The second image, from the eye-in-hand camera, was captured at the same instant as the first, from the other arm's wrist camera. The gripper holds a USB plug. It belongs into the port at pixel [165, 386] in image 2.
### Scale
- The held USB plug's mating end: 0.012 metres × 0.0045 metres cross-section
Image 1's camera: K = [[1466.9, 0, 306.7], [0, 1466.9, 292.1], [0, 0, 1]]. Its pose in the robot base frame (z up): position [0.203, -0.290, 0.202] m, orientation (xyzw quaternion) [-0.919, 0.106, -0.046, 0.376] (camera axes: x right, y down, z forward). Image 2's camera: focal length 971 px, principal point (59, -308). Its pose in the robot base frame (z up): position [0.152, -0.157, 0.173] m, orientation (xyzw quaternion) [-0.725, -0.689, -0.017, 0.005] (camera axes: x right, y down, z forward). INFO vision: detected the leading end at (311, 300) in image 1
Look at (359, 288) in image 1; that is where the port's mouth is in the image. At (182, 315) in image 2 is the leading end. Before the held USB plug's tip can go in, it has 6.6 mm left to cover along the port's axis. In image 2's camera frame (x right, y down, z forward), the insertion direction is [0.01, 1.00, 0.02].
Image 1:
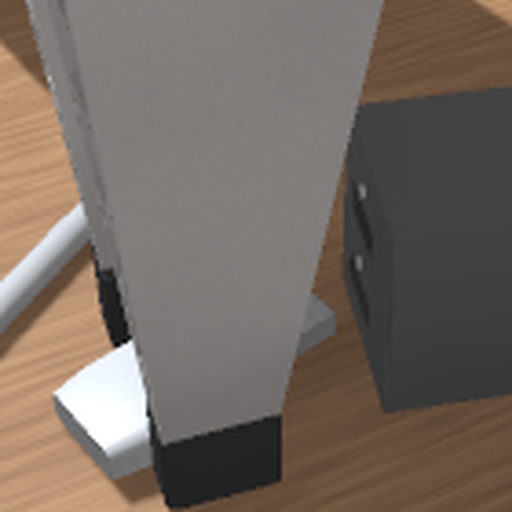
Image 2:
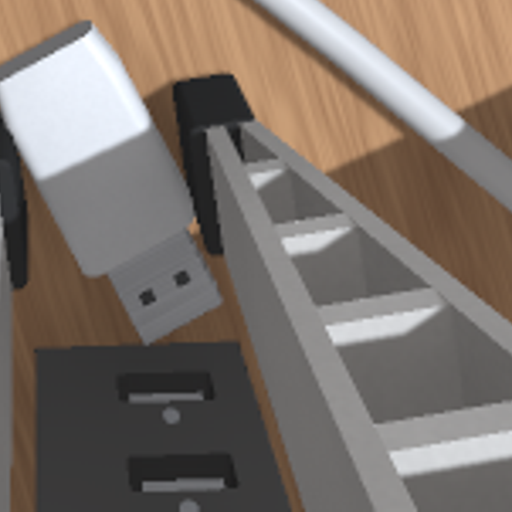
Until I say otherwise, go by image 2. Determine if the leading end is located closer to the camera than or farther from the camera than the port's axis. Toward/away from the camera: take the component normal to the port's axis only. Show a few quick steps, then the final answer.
Image 2: leading end at (182, 315), port at (165, 386)
Image 1: leading end at (311, 300), port at (359, 288)
Let g be the gap along the axis, d the offset away from image 2's camera, and s the offset to the right in image 2
s ≈ 2.4 mm
In image 2 it looks 8.0 mm out along the axis: 0.8 g + 0.59 d - 0.01 s = 8.0
In image 1 it looks 7.4 mm out along the axis: 0.98 g + 0.14 d + 0.1 s = 7.4
Solving: g = 6.7 mm, d = 4.6 mm
=> farther
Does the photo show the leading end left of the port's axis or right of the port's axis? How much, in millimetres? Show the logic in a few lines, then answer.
Leading end at (182, 315), port at (165, 386)
Gap along the axis ≈ 6.6 mm
Pushed straight in, it lands at (182, 363)
Its miss has a component of 17.7 px right
Scale that way ≈ 7.49 px/mm
Offset = 17.7 / 7.49 = 2.4 mm
=> right, 2.4 mm
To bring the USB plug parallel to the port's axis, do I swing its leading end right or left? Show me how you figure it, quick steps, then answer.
Leading end at (182, 315)
30 mm back along its center line: (79, 121)
If it were straight, that would be at (179, 97)
The difference has a component of 100.8 px left
At about 7.34 px/mm, that's 100.8 / 7.34 = 13.7 mm
Its tail end leans asin(13.7 / 30) = 27° that way, so its leading end points right
=> left
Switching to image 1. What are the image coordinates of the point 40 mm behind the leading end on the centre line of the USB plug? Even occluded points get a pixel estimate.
(87, 433)
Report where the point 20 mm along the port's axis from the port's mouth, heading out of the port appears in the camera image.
(225, 306)
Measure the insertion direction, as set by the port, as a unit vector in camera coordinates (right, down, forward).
[0.98, -0.13, 0.14]
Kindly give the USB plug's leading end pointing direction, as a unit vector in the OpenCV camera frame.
[0.78, -0.46, 0.41]
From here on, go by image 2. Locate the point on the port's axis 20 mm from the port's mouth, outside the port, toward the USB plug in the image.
(163, 236)
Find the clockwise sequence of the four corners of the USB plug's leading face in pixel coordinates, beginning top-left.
(141, 326), (217, 284), (223, 304), (145, 347)
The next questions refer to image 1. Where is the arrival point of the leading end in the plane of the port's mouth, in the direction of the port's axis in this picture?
(354, 294)
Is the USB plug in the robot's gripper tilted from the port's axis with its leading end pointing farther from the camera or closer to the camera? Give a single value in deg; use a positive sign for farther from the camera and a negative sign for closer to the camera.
18
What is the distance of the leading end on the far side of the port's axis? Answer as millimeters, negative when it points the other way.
5.1
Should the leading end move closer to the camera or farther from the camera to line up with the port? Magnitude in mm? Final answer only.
closer, 5.1 mm
